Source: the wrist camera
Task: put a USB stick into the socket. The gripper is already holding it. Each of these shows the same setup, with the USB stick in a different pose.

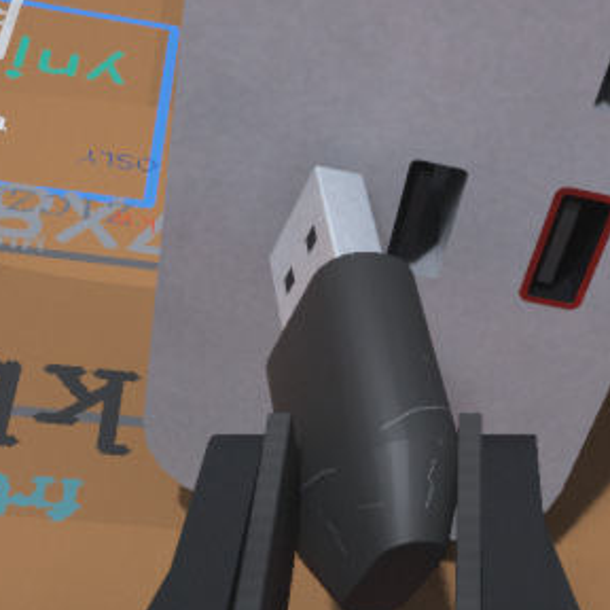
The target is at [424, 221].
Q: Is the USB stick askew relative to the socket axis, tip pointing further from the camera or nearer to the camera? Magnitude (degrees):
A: 9° nearer
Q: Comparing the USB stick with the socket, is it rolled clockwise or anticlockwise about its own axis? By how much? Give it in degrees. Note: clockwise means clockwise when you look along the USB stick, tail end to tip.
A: 12° clockwise
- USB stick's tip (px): [314, 216]

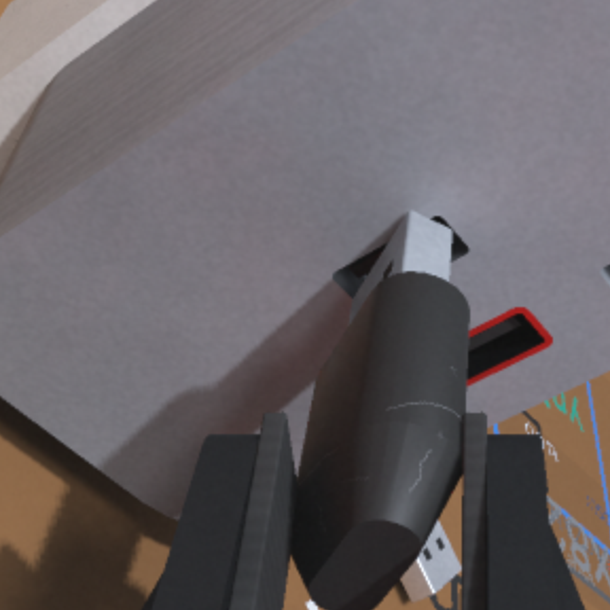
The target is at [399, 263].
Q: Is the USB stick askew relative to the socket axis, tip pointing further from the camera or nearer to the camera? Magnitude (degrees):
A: 3° further
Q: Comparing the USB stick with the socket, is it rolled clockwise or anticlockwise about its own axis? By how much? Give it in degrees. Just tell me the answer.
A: 26° anticlockwise
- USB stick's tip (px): [401, 265]

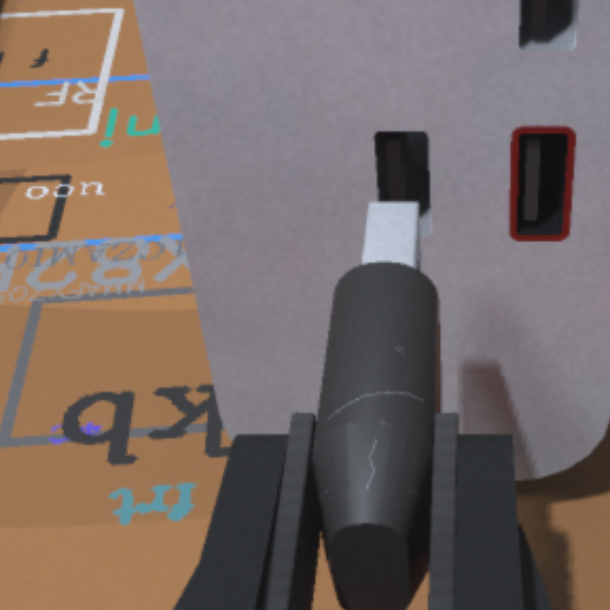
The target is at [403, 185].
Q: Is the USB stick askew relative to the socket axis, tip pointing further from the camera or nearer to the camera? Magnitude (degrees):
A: 0°
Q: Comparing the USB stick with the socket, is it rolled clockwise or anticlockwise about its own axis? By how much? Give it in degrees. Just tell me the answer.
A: 0°
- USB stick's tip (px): [396, 253]

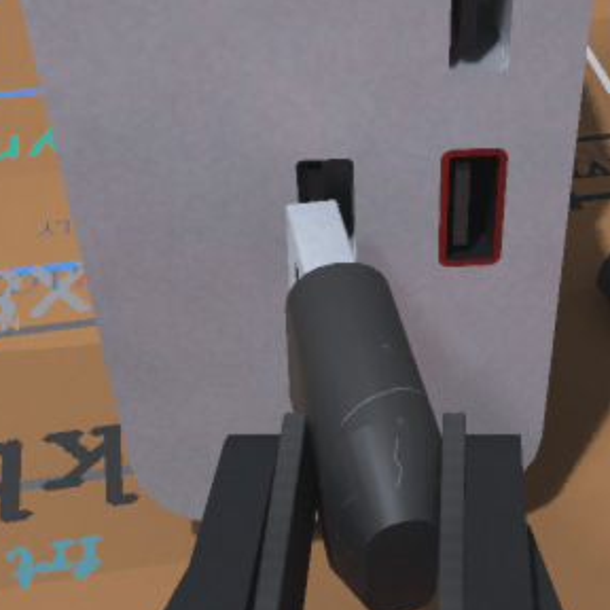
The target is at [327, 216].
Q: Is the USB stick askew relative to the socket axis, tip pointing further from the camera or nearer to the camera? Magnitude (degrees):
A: 0°
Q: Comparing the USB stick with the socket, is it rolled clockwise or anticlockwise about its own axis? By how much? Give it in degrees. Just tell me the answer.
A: 2° clockwise
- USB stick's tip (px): [312, 254]

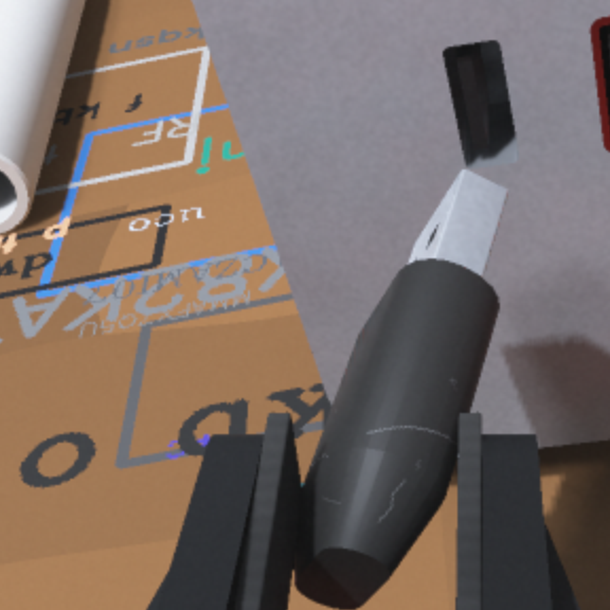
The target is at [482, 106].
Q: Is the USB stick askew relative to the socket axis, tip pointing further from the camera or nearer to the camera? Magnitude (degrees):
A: 13° nearer
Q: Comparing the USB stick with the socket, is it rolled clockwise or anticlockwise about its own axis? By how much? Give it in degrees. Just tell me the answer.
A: 35° clockwise
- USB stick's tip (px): [460, 216]

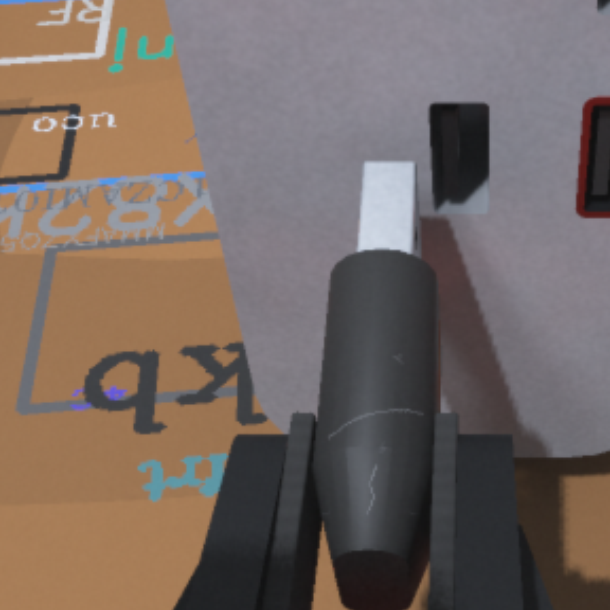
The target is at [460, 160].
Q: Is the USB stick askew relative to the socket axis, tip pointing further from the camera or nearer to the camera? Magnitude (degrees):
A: 6° nearer
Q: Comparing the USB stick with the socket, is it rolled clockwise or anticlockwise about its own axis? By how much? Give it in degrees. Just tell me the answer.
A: 0°
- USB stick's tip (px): [394, 207]

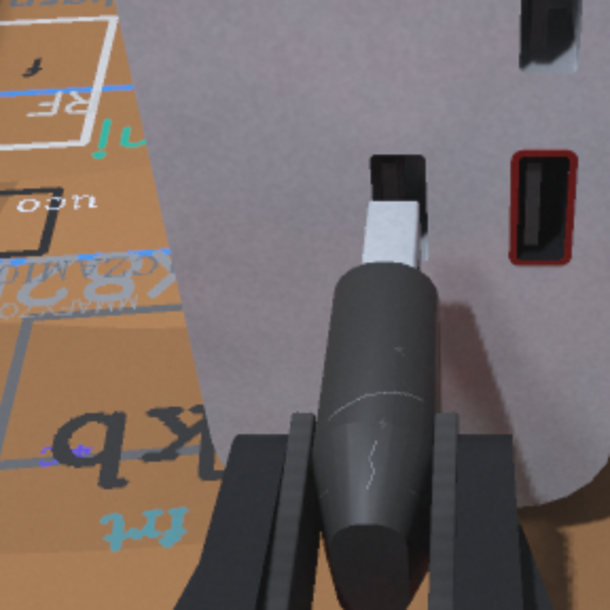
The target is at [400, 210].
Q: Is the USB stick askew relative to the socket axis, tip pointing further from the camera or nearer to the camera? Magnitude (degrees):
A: 0°
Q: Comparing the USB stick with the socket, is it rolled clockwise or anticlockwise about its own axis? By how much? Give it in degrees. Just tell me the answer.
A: 0°
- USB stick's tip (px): [396, 252]

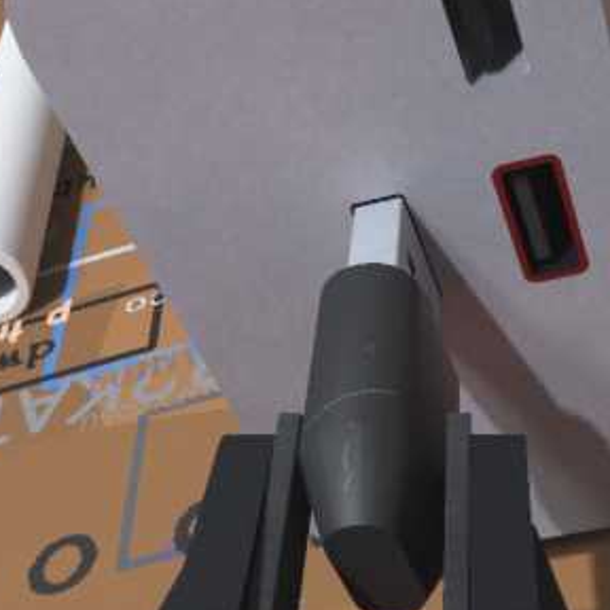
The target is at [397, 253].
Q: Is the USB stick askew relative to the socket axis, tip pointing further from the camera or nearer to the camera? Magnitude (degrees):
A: 0°
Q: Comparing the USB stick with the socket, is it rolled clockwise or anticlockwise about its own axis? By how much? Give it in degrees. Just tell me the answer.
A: 0°
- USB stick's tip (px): [398, 252]
